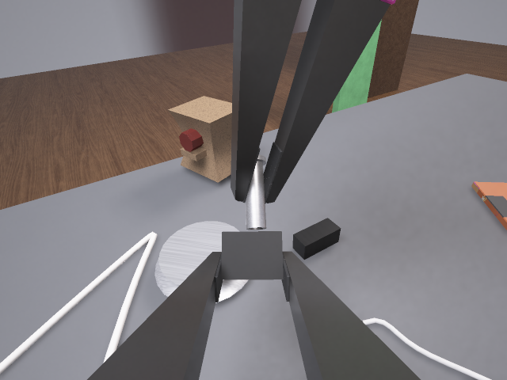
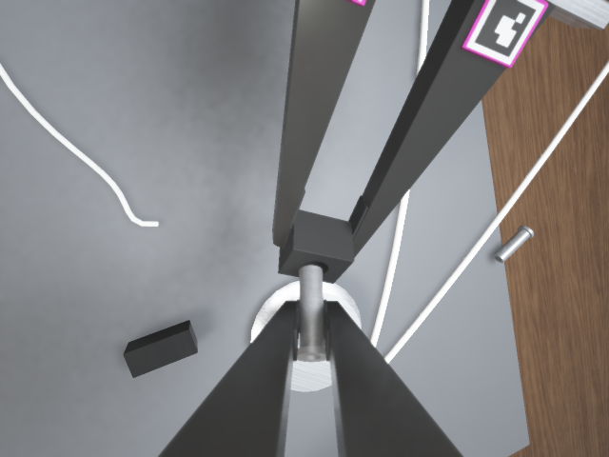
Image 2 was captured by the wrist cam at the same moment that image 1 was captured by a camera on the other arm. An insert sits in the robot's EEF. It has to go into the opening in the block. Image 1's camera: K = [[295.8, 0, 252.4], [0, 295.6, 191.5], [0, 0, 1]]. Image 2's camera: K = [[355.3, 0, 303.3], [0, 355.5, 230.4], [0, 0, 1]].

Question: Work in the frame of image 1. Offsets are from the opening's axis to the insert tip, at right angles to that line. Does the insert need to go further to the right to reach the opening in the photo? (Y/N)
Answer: N
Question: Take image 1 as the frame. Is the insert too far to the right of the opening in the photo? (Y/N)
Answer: Y
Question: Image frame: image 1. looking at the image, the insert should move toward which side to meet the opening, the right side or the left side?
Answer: the left side
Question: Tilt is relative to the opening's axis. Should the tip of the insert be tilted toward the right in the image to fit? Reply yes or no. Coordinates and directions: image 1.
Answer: no
